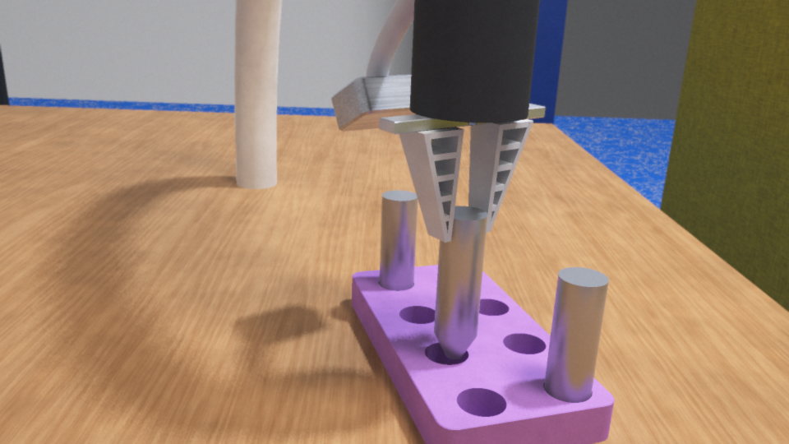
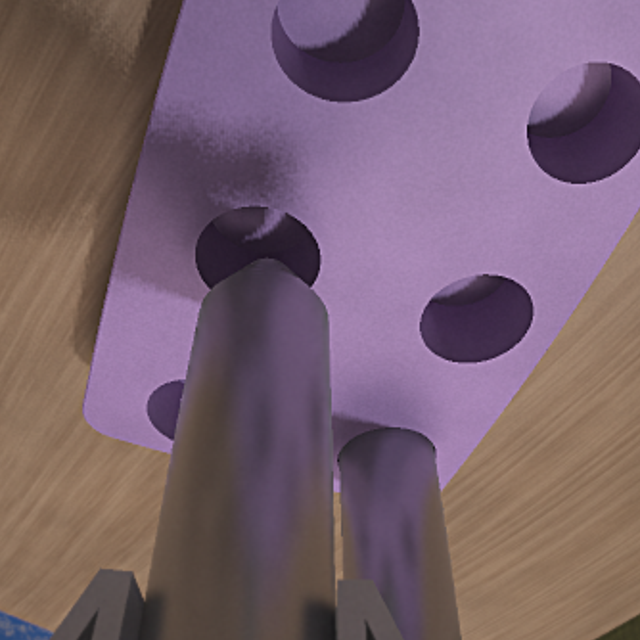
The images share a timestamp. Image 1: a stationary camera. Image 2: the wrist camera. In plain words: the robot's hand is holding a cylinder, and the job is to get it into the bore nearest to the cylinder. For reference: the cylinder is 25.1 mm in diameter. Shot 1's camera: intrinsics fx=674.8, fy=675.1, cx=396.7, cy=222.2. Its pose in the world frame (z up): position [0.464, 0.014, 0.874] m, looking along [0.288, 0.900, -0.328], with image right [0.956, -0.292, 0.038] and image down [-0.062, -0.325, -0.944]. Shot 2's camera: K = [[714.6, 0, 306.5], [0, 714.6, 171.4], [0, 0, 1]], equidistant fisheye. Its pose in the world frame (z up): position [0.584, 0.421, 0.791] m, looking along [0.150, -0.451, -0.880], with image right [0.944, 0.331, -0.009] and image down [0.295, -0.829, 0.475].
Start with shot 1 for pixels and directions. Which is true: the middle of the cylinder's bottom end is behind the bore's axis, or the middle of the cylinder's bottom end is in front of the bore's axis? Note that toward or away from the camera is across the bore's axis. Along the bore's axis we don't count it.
In front
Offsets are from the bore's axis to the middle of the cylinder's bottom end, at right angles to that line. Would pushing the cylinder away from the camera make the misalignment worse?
No
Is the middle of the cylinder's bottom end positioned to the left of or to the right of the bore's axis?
Right
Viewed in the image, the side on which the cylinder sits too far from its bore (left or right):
Right
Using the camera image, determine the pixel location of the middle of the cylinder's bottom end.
[453, 355]
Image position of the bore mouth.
[446, 353]
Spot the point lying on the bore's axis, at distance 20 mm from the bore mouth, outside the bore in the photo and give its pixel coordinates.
[448, 322]
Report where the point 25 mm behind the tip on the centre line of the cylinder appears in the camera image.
[456, 316]
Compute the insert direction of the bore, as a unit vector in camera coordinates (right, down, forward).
[-0.04, 0.94, 0.33]
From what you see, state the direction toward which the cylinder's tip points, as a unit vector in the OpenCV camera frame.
[-0.04, 0.94, 0.33]
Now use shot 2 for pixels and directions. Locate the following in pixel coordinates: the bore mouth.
[257, 260]
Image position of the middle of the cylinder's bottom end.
[267, 276]
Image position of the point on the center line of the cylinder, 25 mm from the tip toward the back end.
[260, 359]
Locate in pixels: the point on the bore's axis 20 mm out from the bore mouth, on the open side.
[250, 323]
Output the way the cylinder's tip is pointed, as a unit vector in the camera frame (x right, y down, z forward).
[0.01, -0.48, 0.88]
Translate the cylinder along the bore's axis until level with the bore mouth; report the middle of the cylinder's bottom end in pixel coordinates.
[267, 276]
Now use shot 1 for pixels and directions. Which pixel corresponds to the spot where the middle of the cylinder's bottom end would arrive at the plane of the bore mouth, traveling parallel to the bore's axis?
[453, 355]
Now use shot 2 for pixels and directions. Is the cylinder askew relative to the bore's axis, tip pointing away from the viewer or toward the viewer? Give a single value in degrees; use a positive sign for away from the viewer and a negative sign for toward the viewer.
0
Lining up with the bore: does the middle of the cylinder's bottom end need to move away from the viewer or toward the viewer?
Toward
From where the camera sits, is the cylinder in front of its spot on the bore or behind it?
behind
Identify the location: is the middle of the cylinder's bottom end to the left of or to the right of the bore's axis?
Right
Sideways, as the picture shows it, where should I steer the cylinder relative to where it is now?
Further left
